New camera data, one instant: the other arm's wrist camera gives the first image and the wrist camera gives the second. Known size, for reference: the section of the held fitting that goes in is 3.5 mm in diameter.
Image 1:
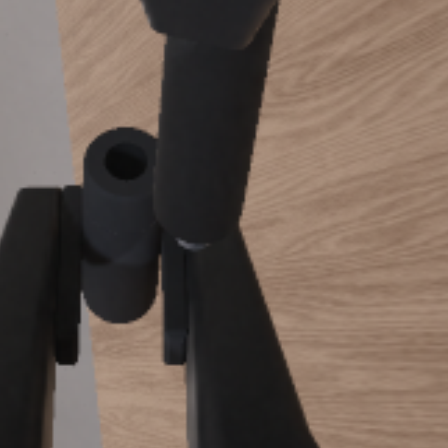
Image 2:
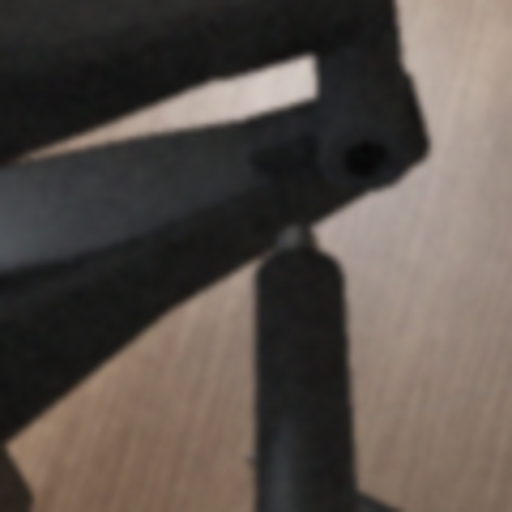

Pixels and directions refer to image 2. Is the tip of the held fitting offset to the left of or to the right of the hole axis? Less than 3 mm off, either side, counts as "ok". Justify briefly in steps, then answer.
Tip at (298,240), hole at (366,160)
Gap along the axis ≈ 1.2 mm
Pushed straight in, it lands at (297,231)
Its miss has a component of 72.7 px left
Scale that way ≈ 11.91 px/mm
Offset = 72.7 / 11.91 = 6.1 mm
Final answer: Left
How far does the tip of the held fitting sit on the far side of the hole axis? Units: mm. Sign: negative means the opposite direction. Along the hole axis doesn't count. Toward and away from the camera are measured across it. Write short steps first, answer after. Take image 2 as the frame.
Image 2: tip at (298,240), hole at (366,160)
Image 1: tip at (194,232), hole at (126,161)
Let g be the gap along the axis, d the offset away from image 2's camera, and s the offset to the right in image 2
s ≈ -6.1 mm
In image 2 it looks 6.3 mm out along the axis: 0.65 g + 0.76 d + 0.02 s = 6.3
In image 1 it looks 6.2 mm across the axis (right is positive): 0.98 d + 0.19 s = 6.2
Solving: g = 1.1 mm, d = 7.5 mm
Final answer: 7.5
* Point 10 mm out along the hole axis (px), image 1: (129,96)
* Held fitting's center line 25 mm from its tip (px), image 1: (216,53)
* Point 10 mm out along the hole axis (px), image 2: (373,242)
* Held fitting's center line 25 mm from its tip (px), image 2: (305,471)
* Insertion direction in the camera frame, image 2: [-0.04, -0.61, 0.79]
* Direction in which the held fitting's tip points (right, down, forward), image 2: [-0.04, -0.61, 0.79]
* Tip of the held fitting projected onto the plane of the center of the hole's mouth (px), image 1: (193,238)
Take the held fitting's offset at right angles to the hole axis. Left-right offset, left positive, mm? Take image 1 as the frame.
-6.6 mm
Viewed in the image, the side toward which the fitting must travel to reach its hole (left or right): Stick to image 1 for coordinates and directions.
Left
